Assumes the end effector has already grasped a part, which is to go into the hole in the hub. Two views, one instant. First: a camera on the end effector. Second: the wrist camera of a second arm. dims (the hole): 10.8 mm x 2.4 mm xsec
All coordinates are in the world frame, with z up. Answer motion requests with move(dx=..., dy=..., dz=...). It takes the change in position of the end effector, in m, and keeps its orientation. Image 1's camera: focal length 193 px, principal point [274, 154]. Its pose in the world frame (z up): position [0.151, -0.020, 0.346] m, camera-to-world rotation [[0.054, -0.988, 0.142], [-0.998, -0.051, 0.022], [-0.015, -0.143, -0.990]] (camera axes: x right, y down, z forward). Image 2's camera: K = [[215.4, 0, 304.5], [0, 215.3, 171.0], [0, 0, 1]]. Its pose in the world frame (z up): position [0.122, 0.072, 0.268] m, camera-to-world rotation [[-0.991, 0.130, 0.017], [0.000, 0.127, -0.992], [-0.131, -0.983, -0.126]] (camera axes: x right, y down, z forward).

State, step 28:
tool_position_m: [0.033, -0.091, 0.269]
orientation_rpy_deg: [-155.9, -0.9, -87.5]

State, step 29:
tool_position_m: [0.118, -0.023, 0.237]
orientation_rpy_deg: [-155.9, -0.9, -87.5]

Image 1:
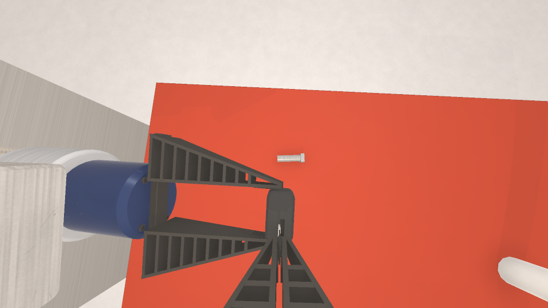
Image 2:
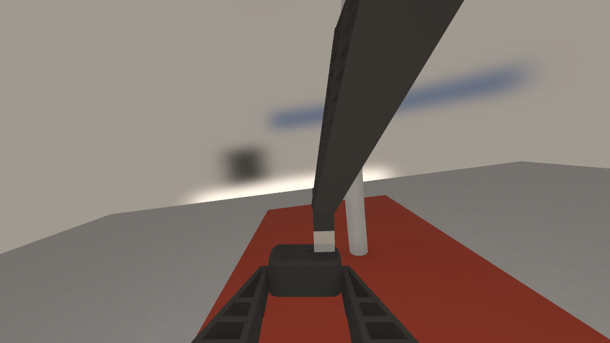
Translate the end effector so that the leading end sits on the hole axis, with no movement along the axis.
move(dx=0.003, dy=-0.002, dz=0.000)

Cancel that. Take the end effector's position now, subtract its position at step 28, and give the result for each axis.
[0.085, 0.068, -0.032]
